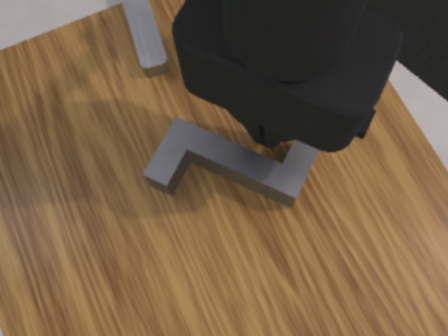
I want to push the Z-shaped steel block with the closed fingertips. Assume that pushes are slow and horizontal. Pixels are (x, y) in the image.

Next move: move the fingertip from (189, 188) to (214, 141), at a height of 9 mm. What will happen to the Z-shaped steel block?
It slides, and turns clockwise by about 25° (seen from above).
